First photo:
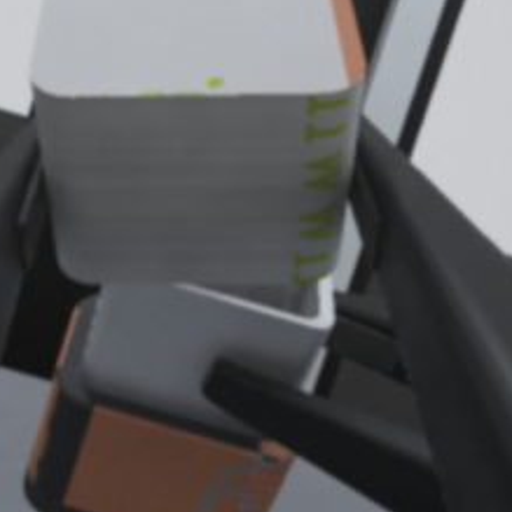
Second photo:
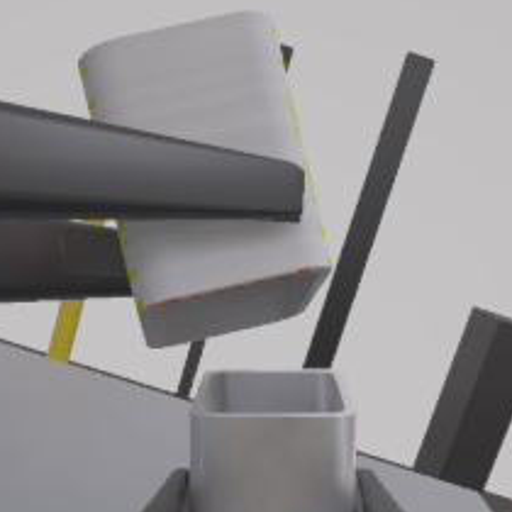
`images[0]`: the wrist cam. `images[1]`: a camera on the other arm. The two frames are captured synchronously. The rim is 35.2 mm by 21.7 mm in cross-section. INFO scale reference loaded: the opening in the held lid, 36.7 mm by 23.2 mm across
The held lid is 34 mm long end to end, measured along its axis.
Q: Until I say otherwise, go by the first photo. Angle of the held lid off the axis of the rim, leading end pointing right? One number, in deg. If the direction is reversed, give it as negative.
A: +13

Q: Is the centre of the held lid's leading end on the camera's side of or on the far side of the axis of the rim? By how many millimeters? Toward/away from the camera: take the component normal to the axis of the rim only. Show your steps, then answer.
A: The first photo: leading end at (197, 215), rim at (226, 257)
The second photo: leading end at (231, 313), rim at (272, 390)
Let g be the gap along the axis, d the offset away from the first photo's camera, and s the offset to the right in the first photo
s ≈ -6.5 mm
In the first photo it looks 4.3 mm out along the axis: 0.83 g + 0.56 d + 0.01 s = 4.3
In the second photo it looks -6.2 mm across the axis (right is positive): 0.99 d - 0.13 s = -6.2
Solving: g = 10.1 mm, d = -7.1 mm
=> 7.1 mm to the camera's side

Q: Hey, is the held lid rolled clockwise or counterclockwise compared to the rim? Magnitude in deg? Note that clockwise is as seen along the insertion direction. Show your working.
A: Across its leading end, its midline runs from (63, 216) to (333, 214)
Matched to the rim, that would run from (66, 204) to (334, 226)
So it's rolled about 7° counterclockwise
=> 7° counterclockwise

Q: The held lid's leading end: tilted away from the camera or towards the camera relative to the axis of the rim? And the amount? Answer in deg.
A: 16° away

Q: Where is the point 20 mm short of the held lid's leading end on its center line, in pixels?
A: (196, 112)

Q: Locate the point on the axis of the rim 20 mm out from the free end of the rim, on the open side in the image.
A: (265, 154)

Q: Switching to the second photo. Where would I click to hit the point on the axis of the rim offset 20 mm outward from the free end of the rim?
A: (272, 247)

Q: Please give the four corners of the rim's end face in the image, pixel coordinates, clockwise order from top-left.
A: (205, 369), (340, 369), (358, 416), (186, 417)

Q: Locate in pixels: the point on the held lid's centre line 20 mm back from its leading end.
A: (199, 181)

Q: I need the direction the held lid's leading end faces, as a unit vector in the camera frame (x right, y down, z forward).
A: [0.23, 0.97, 0.00]

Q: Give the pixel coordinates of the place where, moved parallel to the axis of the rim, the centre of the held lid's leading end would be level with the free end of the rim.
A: (231, 381)

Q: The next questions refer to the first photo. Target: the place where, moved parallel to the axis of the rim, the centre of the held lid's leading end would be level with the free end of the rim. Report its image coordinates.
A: (179, 267)

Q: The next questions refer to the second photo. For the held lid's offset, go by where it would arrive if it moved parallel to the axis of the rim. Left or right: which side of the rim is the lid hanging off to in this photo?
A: left
